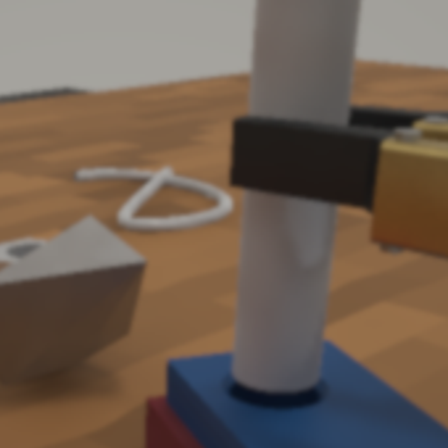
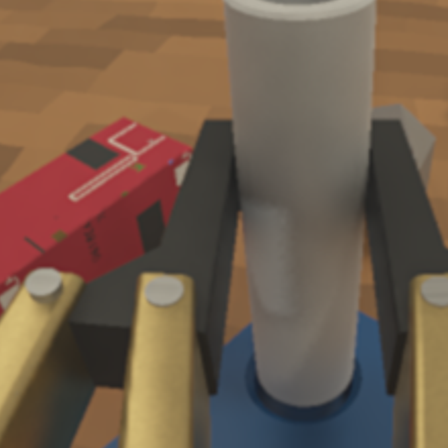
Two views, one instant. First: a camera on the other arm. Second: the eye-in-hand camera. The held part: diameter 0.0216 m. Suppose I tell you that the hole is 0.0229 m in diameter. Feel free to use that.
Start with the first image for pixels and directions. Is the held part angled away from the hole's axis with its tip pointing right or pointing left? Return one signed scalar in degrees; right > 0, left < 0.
0
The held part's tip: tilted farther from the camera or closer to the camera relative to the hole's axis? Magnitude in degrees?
0°
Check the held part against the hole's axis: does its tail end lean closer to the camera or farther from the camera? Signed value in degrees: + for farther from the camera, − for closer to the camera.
0
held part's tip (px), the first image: x=275, y=373
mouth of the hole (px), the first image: x=275, y=386
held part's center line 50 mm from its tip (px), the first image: x=293, y=169
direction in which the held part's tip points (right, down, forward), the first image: [0.00, 0.88, 0.48]
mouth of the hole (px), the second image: x=303, y=375
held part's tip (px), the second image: x=304, y=366
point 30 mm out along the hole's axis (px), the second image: x=303, y=291
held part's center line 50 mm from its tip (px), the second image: x=302, y=200
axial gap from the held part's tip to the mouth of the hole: 3.2 mm
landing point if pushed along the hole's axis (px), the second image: x=304, y=374
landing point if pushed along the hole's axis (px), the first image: x=274, y=385
